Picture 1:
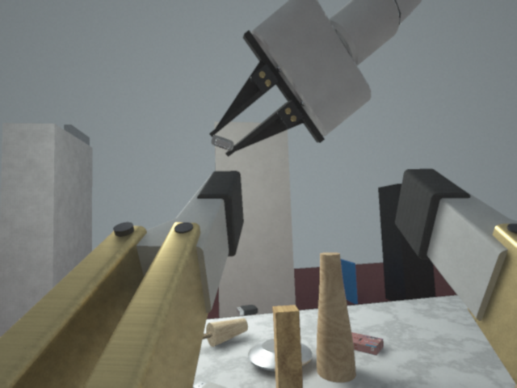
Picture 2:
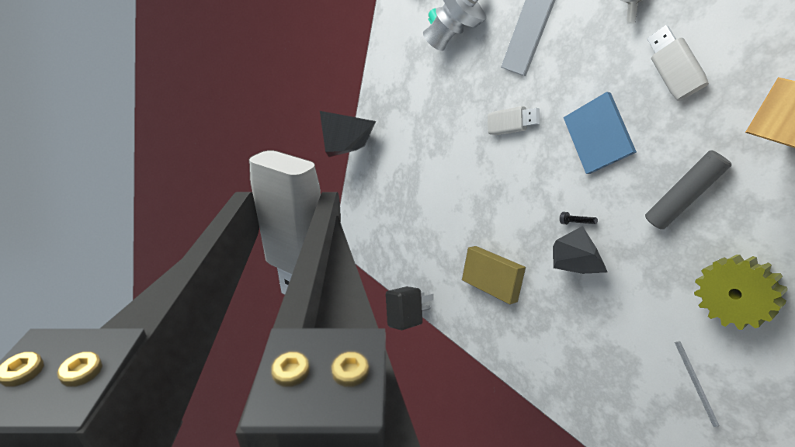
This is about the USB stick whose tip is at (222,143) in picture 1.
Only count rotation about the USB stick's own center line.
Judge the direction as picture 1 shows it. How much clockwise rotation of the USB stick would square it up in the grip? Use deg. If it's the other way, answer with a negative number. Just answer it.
32

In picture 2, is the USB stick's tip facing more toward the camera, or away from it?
away

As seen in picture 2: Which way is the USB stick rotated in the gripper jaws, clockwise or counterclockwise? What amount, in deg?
clockwise, 32°

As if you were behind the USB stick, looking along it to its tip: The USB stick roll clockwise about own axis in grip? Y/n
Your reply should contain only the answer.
yes

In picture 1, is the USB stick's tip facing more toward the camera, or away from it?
toward
